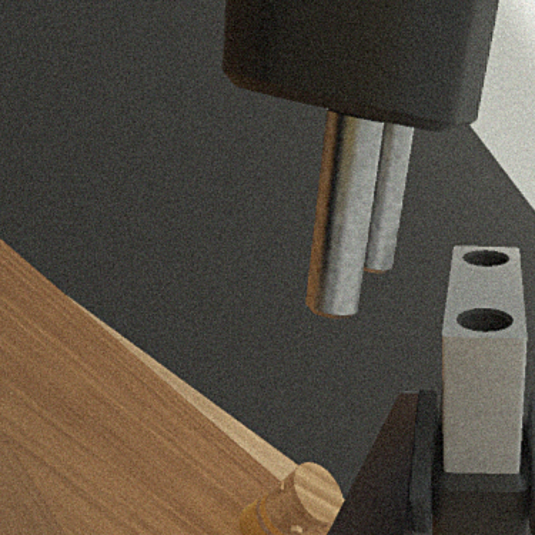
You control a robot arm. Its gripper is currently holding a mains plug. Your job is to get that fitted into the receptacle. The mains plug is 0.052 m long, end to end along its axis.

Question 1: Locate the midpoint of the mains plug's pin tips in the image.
(353, 287)
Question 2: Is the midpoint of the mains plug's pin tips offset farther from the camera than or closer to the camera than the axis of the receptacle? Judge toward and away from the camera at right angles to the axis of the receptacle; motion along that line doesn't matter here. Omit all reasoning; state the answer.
closer
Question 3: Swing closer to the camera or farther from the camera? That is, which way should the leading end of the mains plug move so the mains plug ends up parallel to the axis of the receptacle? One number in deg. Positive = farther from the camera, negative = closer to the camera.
8
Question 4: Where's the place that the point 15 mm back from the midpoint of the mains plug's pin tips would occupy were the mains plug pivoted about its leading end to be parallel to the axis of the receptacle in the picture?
(340, 124)
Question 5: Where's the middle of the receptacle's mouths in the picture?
(485, 286)
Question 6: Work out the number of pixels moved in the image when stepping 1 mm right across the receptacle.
8.4
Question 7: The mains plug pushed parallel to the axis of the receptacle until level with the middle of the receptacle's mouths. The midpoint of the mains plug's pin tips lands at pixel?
(357, 336)
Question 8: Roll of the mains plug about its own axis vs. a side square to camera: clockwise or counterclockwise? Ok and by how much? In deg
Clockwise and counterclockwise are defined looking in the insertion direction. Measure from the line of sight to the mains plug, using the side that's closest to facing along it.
10 degrees clockwise
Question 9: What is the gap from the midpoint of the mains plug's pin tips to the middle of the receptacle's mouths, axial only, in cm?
0.52
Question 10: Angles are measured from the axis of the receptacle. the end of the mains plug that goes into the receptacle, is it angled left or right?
left
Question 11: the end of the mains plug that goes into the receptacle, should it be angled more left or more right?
right
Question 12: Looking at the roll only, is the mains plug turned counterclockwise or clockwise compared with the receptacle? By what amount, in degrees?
3 degrees clockwise
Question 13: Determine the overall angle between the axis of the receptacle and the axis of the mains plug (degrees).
14
